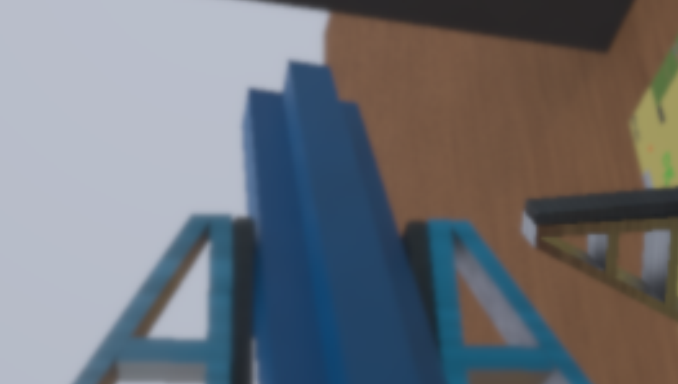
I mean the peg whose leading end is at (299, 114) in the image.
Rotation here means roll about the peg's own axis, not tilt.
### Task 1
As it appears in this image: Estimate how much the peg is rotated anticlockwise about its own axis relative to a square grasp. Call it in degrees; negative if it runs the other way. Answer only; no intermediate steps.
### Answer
-7
